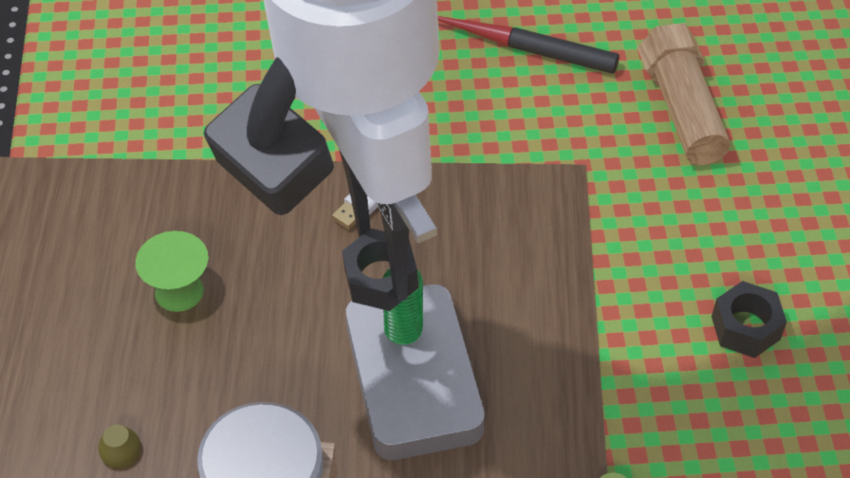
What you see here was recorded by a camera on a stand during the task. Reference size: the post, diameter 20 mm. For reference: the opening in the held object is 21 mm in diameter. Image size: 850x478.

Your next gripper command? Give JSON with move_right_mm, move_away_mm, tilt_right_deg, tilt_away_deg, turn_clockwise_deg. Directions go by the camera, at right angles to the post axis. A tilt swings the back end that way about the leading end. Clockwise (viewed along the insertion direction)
{"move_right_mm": 10.0, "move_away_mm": 4.9, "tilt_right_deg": 3, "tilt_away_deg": 3, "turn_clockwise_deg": 0}
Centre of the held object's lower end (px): [381, 279]
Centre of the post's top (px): [402, 279]
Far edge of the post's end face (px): [402, 264]
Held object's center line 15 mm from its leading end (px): [379, 262]
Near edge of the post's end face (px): [403, 294]
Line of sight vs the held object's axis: 32.9 deg
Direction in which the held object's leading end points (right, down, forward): [0.04, 0.56, 0.83]
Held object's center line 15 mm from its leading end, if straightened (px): [380, 260]
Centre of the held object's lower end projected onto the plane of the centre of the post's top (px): [381, 288]
